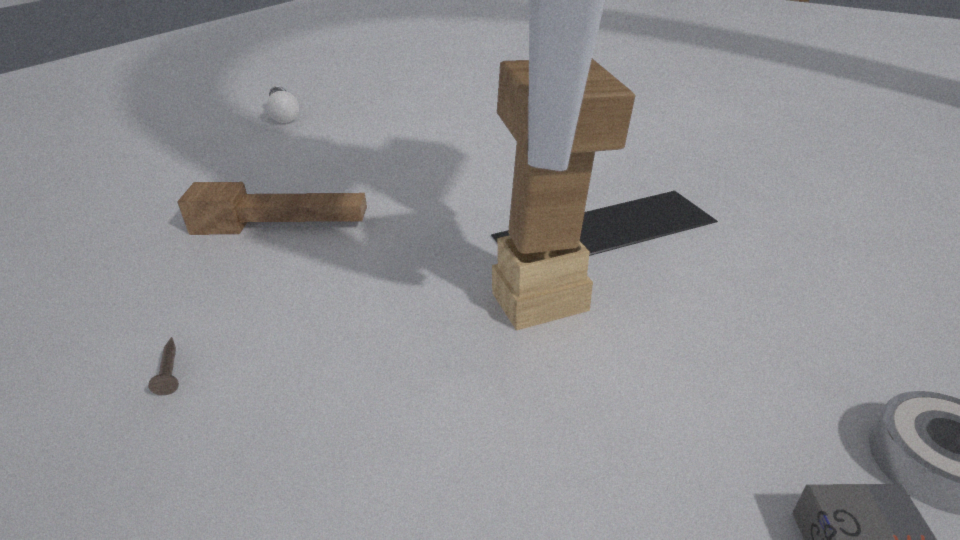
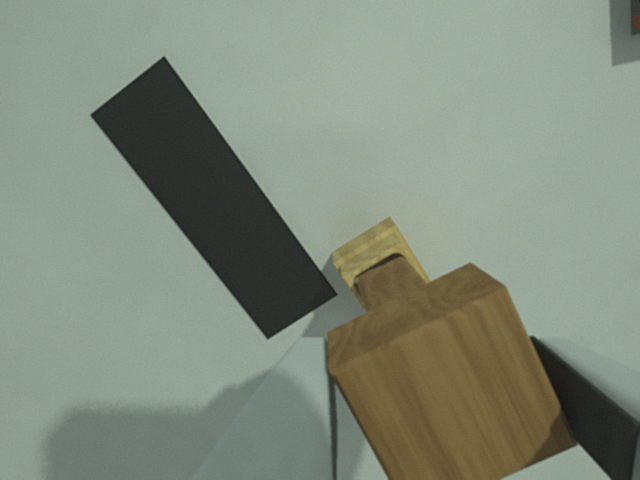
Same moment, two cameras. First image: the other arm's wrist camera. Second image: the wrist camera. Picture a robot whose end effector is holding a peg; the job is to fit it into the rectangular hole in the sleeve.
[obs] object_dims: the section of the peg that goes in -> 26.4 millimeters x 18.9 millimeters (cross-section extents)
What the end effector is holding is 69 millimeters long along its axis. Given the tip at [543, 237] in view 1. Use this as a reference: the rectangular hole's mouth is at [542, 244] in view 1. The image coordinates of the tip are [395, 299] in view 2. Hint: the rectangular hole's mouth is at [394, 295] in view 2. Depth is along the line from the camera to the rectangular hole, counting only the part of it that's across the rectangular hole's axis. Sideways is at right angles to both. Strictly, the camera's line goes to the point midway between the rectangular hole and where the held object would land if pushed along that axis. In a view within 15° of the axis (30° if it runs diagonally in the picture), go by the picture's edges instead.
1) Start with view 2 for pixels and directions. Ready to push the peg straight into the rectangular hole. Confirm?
Not yet. Swing the peg's rear end 4° away from the camera, pivoting on its tip. Twist it 6° counterclockwise, as seen from its rear end. Then slide it straight in.
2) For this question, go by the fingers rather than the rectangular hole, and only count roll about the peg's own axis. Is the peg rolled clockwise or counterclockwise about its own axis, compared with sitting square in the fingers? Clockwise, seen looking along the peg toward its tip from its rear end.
Counterclockwise
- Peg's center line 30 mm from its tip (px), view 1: [551, 174]
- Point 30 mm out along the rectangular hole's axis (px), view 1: [545, 180]
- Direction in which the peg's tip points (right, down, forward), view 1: [-0.05, 0.80, 0.60]
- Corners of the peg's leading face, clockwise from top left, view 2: [354, 278], [404, 254], [436, 319], [387, 342]
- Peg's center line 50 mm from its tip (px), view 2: [432, 365]
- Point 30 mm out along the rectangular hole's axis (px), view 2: [411, 335]
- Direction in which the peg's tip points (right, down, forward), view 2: [0.00, -0.18, 0.98]
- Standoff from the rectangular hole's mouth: 3.1 mm
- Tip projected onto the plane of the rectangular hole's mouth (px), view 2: [394, 295]
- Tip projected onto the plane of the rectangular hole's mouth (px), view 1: [542, 244]
